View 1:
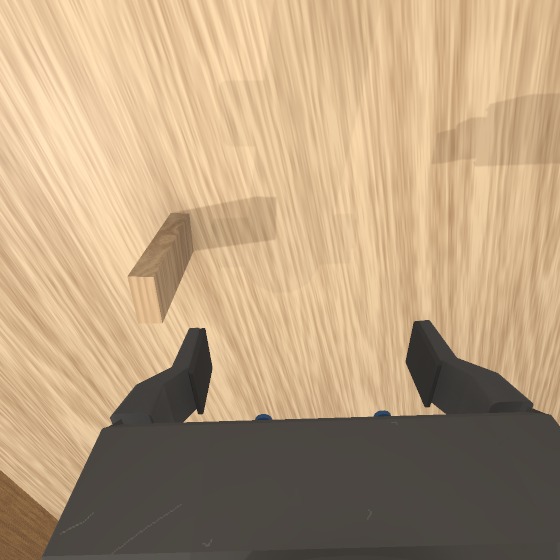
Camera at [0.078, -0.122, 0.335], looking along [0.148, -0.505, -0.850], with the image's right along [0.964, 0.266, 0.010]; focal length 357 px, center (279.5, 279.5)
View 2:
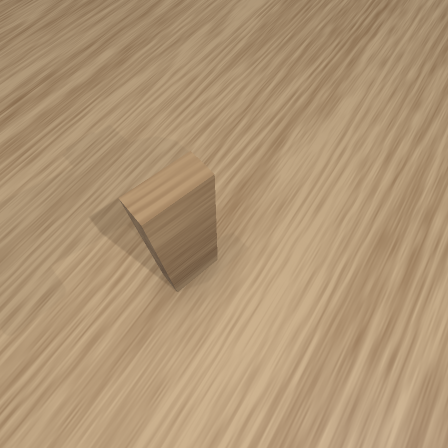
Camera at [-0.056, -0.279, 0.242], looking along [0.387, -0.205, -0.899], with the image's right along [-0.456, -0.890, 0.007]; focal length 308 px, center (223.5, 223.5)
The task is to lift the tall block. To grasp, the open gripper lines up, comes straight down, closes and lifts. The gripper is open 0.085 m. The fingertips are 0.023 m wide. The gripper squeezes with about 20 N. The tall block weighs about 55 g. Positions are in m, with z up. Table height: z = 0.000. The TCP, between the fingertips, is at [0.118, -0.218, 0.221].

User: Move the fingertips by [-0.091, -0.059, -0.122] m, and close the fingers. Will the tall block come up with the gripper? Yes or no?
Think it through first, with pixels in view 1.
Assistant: Open fingertips: [103, 271] and [214, 268]
Their height above the table: 0.099 m
Way in: clear.
The fingers overlap it by 0.022 m from their tips.
Width at the pads: 0.019 m
Once gripped, the pads press on it head-on.
Weight: about 55 g
Center of mass: [167, 261], 0.014 m horizontally from the middle of where it's gripped
The pads can hold that.
Answer: Yes
